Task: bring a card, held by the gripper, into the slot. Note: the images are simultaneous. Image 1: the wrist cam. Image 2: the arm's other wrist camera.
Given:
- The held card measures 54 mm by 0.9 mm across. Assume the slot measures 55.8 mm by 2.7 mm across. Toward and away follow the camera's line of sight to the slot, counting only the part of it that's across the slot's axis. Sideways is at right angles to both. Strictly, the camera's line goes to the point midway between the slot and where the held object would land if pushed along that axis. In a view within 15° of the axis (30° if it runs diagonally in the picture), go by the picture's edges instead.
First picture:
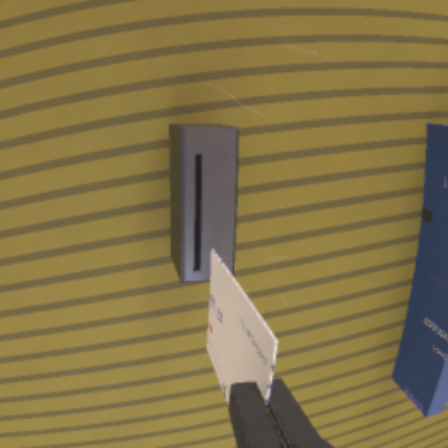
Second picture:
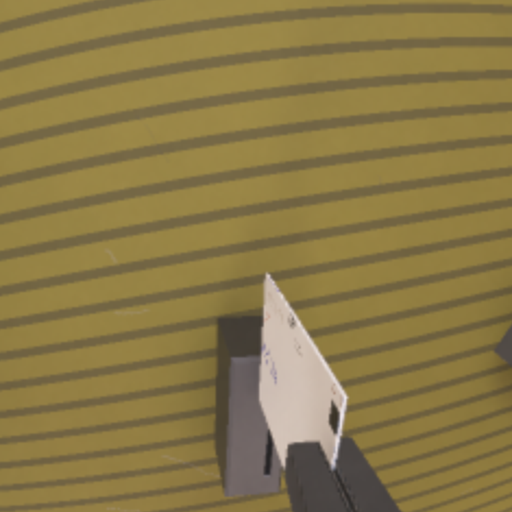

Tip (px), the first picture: (210, 301)
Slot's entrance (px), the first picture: (198, 215)
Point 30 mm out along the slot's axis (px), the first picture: (212, 233)
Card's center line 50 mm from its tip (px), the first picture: (236, 355)
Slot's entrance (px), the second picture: (272, 426)
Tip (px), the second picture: (263, 338)
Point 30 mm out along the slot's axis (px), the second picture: (288, 470)
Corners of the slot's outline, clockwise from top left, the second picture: (273, 370), (280, 370), (270, 475), (264, 476)
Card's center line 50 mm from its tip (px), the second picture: (295, 409)
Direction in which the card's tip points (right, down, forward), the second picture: [-0.01, -0.35, 0.94]
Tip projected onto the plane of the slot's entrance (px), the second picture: (262, 337)
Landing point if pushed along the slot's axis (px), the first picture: (209, 300)

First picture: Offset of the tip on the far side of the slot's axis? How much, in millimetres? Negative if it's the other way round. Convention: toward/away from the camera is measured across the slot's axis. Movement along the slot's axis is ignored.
40.8

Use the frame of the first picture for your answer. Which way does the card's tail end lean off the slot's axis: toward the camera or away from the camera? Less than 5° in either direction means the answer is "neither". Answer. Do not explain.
neither

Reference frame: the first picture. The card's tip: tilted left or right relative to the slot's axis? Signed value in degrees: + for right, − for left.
-1
